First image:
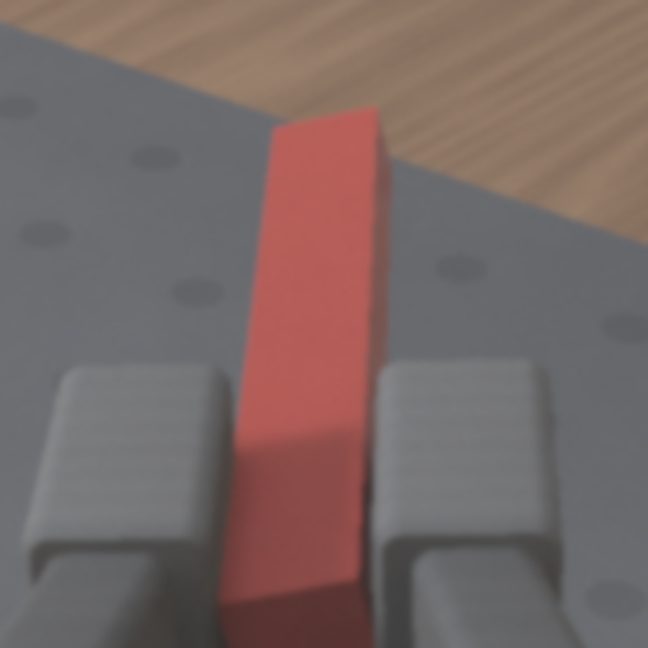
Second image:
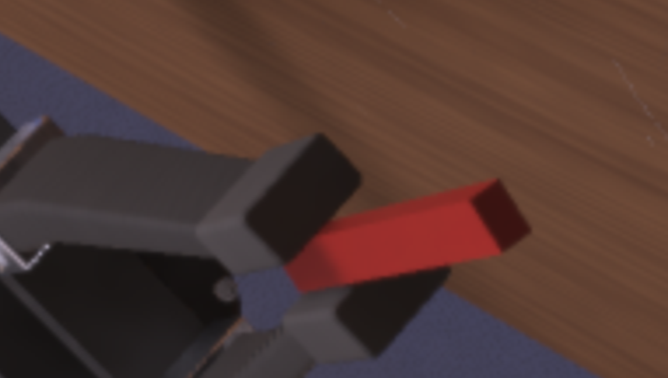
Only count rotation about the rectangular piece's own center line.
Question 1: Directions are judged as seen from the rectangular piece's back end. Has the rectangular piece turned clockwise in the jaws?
no

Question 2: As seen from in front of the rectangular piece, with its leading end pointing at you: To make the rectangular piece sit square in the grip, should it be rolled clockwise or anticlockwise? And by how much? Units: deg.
anticlockwise, 12 deg

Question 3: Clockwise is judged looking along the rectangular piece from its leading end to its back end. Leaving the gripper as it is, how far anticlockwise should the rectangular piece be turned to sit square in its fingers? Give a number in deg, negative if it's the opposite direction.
12
